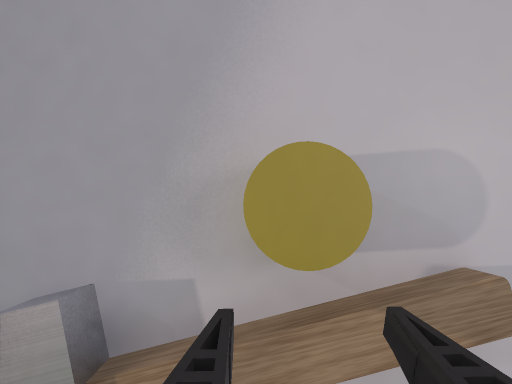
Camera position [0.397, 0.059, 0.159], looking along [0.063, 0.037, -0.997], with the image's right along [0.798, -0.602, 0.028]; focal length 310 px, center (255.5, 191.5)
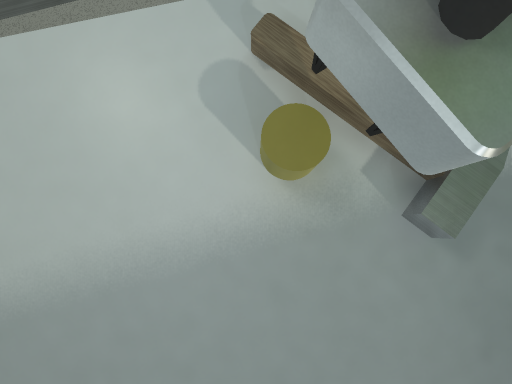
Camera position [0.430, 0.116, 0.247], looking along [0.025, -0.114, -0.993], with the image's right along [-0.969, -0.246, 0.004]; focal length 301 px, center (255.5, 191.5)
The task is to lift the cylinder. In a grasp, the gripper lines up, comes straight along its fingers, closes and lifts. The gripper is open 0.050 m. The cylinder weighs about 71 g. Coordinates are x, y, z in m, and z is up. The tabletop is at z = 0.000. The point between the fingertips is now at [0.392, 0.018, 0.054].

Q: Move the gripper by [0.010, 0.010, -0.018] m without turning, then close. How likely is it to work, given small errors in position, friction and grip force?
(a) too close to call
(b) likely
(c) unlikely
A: c

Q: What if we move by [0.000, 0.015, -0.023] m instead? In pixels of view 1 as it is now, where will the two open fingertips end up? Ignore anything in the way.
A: [214, 272] and [337, 271]

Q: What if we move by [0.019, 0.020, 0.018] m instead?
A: [242, 241] and [420, 240]

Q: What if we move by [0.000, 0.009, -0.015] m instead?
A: [221, 288] and [351, 287]

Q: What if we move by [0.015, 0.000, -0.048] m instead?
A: [263, 267] and [365, 267]

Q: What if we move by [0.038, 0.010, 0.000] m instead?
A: [305, 228] and [451, 228]
